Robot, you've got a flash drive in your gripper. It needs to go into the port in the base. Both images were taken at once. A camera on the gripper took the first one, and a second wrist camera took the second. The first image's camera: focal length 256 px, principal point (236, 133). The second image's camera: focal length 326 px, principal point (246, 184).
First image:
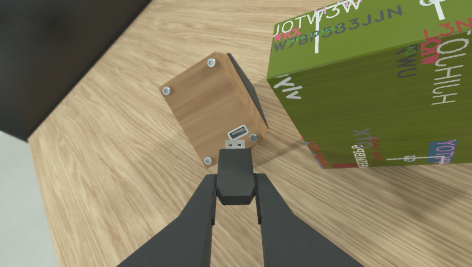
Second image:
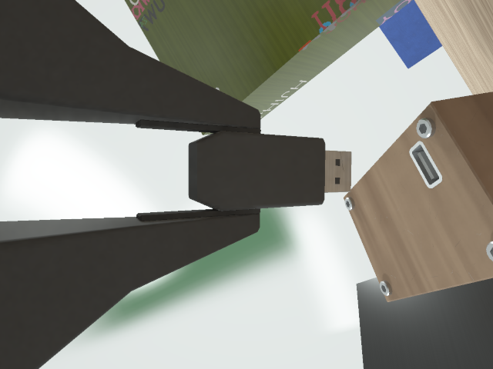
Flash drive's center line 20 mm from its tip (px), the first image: (235, 162)

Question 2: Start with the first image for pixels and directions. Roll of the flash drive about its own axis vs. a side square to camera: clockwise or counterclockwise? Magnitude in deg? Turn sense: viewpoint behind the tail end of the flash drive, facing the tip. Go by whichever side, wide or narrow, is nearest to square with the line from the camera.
0°

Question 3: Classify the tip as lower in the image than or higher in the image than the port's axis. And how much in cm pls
0.06 cm higher
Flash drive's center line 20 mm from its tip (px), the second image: (292, 171)
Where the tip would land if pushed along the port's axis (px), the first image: (241, 132)

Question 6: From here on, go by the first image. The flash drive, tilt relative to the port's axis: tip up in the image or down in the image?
Up

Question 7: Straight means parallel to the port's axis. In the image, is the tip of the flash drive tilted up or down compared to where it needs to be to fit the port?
up
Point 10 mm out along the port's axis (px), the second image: (397, 170)
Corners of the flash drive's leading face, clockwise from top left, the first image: (225, 140), (244, 139), (244, 145), (225, 146)
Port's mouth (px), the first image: (237, 132)
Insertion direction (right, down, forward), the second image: [0.96, -0.19, 0.20]
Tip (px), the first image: (234, 142)
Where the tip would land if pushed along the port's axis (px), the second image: (422, 156)
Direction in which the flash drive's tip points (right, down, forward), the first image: [-0.01, -0.52, 0.86]
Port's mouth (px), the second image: (425, 164)
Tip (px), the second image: (346, 171)
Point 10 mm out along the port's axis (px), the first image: (235, 136)

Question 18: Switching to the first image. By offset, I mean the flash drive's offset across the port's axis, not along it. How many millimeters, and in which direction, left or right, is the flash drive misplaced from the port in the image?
2.7 mm, right

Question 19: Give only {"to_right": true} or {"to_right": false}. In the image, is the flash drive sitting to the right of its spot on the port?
{"to_right": true}

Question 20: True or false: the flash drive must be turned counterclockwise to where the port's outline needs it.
True

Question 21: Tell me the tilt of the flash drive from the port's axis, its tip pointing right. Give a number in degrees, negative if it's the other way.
-11
